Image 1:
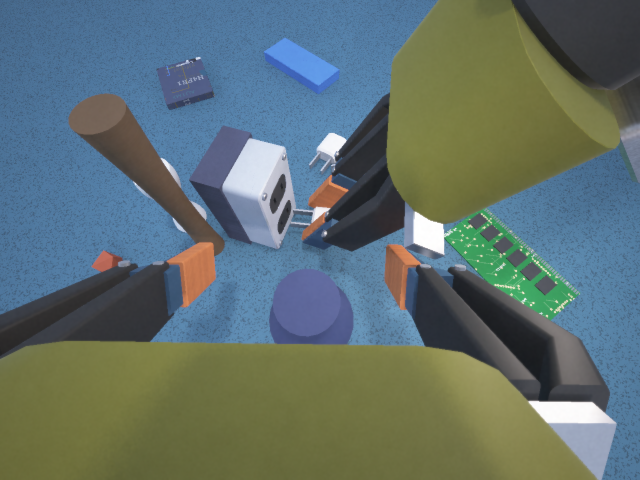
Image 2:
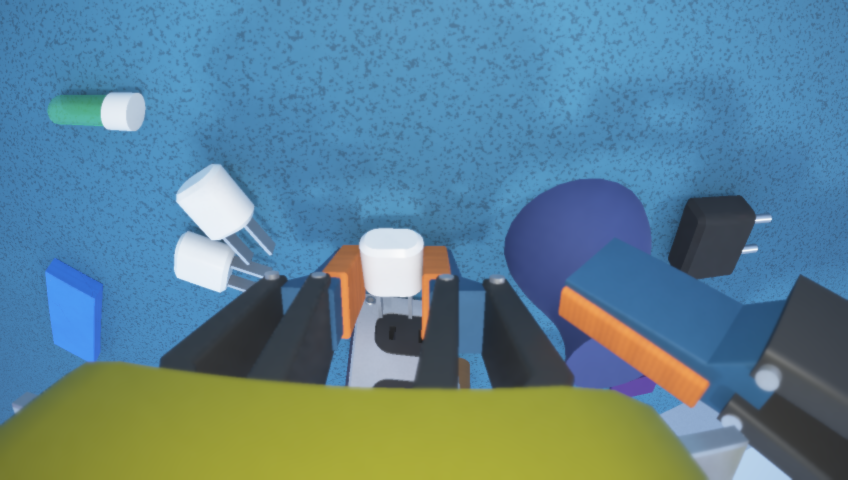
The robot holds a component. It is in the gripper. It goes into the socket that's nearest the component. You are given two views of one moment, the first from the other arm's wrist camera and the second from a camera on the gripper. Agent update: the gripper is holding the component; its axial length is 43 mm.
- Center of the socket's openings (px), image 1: (284, 217)
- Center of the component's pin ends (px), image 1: (291, 217)
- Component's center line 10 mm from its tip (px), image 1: (303, 218)
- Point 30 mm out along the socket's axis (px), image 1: (319, 227)
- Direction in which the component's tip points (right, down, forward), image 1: [-0.99, -0.11, 0.09]
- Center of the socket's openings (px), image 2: (407, 334)
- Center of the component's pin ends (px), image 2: (395, 313)
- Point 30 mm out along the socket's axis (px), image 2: (419, 287)
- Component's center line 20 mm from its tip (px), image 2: (393, 281)
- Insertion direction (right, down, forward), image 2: [-0.19, 0.74, 0.64]
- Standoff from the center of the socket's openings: 0.003 m
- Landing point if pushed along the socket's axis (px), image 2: (394, 317)
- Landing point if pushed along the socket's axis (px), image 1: (288, 216)
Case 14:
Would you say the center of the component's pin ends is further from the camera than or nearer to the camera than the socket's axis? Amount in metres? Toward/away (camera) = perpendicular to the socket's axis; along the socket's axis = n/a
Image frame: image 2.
0.007 m further
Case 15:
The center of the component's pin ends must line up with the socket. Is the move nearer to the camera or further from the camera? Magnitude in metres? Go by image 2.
0.007 m nearer
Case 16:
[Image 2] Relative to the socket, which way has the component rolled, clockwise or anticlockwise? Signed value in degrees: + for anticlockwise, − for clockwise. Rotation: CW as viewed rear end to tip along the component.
-1
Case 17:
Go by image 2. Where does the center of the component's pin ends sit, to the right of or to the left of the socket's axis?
Left
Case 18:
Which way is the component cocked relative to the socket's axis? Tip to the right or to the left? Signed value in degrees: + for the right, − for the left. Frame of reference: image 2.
+10
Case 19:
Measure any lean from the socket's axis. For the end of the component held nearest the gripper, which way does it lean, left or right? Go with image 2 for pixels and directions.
left
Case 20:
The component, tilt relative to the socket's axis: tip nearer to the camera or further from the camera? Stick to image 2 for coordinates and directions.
Further
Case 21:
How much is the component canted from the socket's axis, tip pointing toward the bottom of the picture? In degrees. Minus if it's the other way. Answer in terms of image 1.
+10
